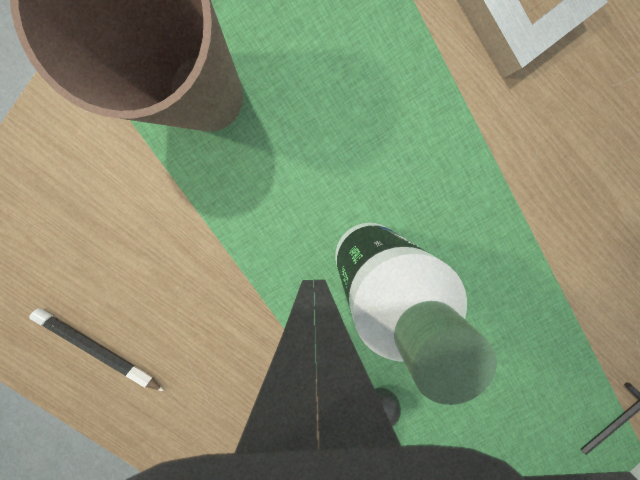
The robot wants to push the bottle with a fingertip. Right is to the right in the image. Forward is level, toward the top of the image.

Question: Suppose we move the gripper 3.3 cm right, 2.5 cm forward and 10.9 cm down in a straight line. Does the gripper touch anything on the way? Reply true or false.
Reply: true
